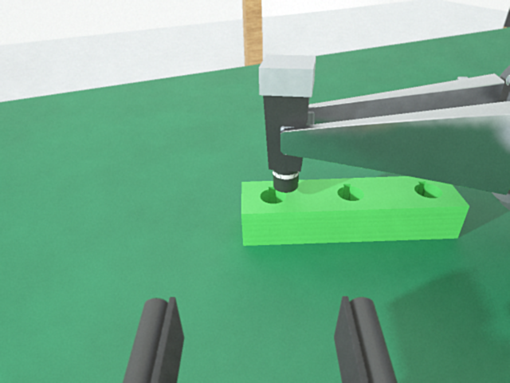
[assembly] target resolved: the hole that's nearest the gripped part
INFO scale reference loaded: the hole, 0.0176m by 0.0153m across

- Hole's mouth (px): [273, 196]
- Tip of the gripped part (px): [285, 186]
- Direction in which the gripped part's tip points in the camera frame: [0.03, 0.82, 0.57]
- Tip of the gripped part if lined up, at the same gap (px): [273, 185]
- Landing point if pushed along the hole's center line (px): [285, 196]
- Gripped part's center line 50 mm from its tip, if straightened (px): [287, 101]
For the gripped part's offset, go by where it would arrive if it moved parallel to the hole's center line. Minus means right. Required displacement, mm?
7 mm
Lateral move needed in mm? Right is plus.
-7 mm
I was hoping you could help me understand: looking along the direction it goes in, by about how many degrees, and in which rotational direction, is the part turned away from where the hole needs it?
12° clockwise
